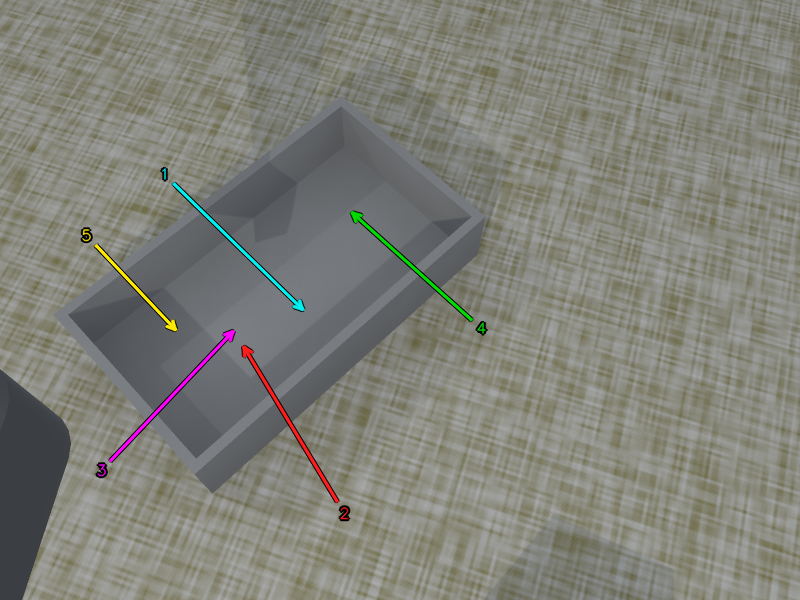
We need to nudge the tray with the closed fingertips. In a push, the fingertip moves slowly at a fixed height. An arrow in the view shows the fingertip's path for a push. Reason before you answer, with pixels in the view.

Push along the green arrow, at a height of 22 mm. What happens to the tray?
Center of mass: [282, 287]
Path: [471, 319] to [352, 213]
Looking along the push, its line passes 42 mm right of the center of mass.
Pushing on the right turns it counterclockwise.
Answer: It slides, and turns counterclockwise by about 30° (seen from above).
